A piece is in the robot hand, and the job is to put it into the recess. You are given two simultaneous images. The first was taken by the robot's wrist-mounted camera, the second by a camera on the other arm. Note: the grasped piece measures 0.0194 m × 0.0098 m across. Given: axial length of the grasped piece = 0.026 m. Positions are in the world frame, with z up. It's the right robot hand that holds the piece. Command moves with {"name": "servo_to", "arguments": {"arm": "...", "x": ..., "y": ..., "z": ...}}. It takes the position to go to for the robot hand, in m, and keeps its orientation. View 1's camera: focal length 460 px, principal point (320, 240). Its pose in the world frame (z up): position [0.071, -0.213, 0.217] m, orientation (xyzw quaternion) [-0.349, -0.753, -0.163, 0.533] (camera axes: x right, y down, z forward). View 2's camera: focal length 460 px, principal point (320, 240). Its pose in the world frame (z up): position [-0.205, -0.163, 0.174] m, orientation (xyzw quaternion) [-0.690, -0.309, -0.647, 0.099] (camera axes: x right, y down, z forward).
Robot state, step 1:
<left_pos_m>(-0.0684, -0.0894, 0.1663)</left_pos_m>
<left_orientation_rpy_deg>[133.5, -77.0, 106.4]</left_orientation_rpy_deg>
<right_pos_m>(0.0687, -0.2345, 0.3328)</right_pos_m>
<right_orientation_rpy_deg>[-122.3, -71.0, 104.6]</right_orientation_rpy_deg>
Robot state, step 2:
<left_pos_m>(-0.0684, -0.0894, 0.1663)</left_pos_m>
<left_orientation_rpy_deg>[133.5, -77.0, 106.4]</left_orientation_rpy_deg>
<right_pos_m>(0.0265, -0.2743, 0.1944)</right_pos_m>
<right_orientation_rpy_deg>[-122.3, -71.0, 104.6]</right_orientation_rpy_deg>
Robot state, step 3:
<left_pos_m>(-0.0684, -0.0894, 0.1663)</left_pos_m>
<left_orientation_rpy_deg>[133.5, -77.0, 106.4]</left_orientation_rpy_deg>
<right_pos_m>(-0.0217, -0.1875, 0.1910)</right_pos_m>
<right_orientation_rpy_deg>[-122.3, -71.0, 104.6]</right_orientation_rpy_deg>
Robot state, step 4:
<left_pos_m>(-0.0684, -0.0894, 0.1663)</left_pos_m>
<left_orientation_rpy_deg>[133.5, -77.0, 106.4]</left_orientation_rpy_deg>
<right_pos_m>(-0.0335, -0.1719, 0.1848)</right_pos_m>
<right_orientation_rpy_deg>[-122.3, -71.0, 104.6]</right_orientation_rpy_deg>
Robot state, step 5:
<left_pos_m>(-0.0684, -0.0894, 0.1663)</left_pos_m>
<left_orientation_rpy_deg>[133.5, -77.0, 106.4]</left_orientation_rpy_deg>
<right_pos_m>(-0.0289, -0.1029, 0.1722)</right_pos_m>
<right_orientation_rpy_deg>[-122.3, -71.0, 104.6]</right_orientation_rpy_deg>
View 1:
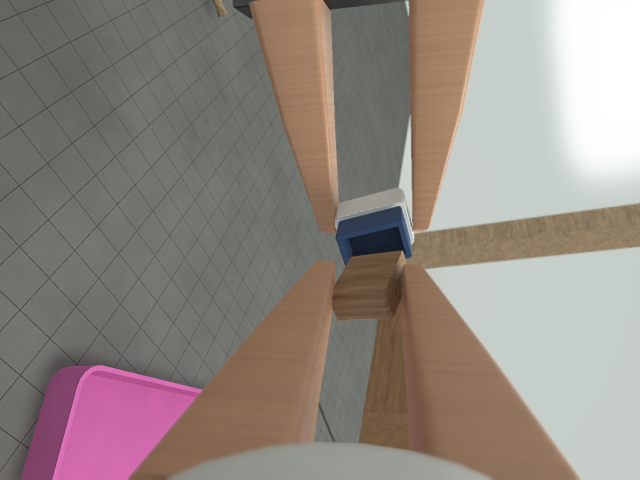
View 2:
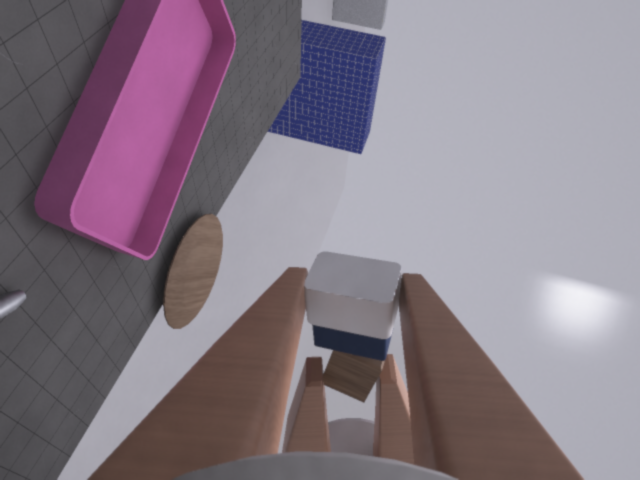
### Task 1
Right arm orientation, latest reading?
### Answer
[-122.3, -71.0, 104.6]
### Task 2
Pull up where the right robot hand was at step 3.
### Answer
(-0.0217, -0.1875, 0.1910)
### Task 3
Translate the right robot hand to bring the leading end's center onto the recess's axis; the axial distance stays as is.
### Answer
{"name": "servo_to", "arguments": {"arm": "right", "x": -0.0293, "y": -0.1055, "z": 0.1702}}
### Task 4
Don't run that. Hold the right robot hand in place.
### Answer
{"name": "servo_to", "arguments": {"arm": "right", "x": -0.0289, "y": -0.1029, "z": 0.1722}}
